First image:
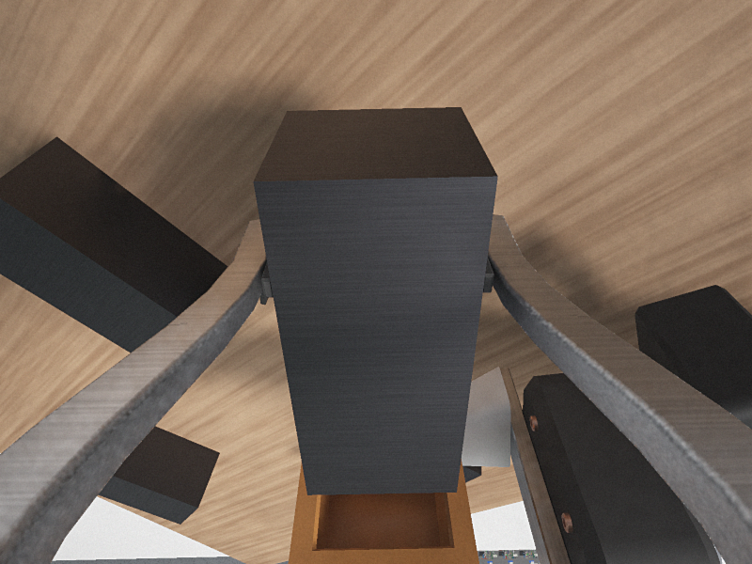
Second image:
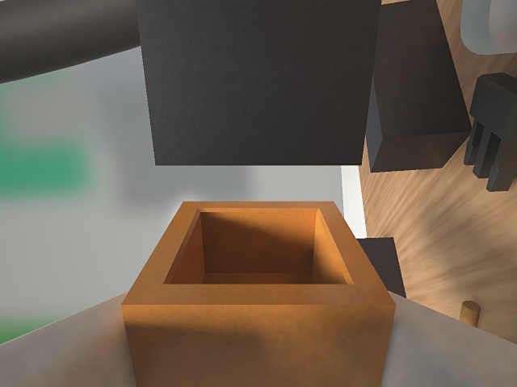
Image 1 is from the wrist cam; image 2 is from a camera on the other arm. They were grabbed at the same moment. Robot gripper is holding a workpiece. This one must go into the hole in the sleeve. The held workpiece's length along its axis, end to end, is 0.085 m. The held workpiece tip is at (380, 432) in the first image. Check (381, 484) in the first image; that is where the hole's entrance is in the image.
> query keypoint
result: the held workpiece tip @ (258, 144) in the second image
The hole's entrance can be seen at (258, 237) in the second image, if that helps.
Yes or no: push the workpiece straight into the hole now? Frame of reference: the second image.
Yes. It's lined up and straight, so slide it straight in.
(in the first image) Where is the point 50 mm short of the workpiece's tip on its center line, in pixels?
(377, 289)
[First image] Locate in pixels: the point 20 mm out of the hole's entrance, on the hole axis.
(381, 444)
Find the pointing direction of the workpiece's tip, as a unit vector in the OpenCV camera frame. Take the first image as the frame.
[0.02, 0.82, 0.57]
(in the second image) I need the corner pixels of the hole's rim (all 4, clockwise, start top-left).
(200, 209), (316, 209), (348, 281), (168, 281)
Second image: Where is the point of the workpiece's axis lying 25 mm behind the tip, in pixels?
(258, 27)
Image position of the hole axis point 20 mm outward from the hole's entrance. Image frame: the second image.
(258, 166)
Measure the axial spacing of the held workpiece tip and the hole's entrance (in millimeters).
25.4 mm
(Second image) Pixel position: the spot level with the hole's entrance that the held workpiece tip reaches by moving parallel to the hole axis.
(258, 237)
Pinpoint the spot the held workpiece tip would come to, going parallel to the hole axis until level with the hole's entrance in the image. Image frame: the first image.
(381, 484)
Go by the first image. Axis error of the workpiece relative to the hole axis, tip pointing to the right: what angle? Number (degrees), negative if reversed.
0
